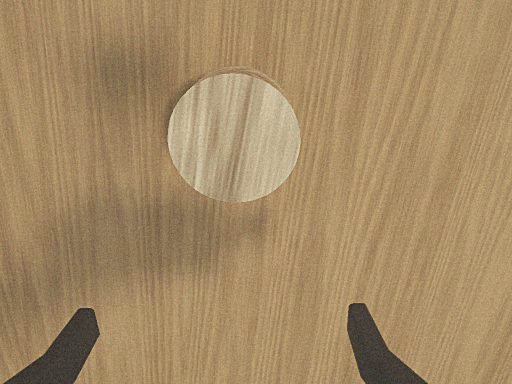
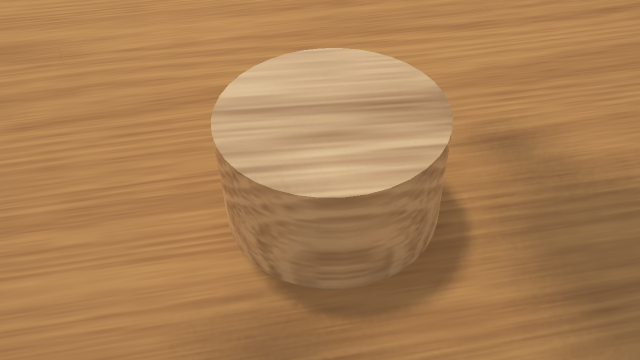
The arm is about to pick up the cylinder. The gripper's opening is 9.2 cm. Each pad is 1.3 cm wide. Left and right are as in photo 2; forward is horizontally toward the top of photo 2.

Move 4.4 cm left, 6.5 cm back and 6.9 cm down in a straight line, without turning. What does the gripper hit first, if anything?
Nothing
